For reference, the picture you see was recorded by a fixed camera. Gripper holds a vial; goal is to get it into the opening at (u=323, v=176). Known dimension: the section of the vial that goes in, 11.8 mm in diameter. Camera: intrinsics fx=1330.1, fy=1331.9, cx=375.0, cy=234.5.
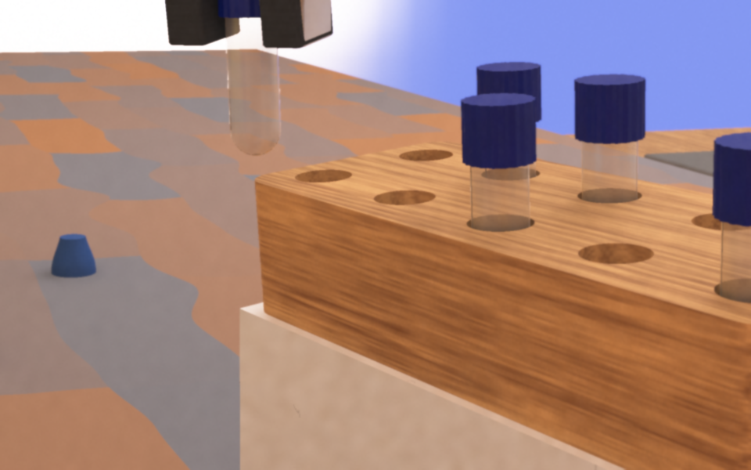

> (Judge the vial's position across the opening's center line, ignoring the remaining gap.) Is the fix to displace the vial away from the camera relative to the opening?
Yes
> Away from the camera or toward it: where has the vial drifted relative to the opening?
Toward it
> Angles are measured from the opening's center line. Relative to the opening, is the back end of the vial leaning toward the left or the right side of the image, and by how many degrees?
Toward the right side, 2 degrees
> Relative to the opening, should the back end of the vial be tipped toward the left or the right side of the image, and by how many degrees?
Toward the left side, 2 degrees
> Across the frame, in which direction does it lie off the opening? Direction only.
left
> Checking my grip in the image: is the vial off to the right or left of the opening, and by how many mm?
Left, 15 mm
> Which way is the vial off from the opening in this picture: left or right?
left
